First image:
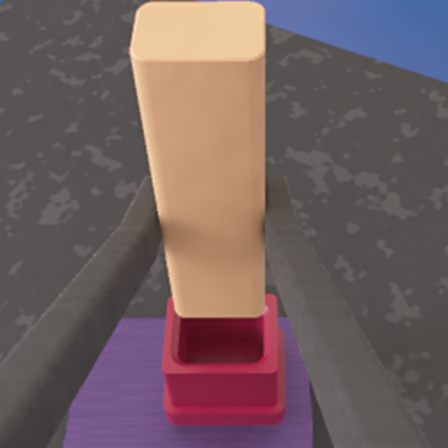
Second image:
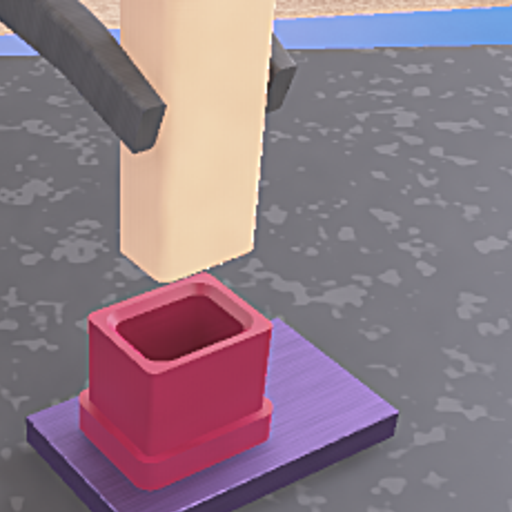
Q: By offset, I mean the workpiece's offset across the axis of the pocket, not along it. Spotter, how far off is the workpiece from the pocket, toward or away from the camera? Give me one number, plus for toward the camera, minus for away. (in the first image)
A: -1.6 mm
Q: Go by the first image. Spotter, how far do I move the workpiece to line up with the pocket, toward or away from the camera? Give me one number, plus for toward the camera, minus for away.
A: +1.6 mm
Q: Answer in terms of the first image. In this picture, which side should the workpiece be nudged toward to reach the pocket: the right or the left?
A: It should be nudged toward the left.
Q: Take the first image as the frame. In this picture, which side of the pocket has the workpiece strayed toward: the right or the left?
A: It has strayed toward the right.
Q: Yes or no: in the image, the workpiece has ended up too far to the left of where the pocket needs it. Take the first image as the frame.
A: No
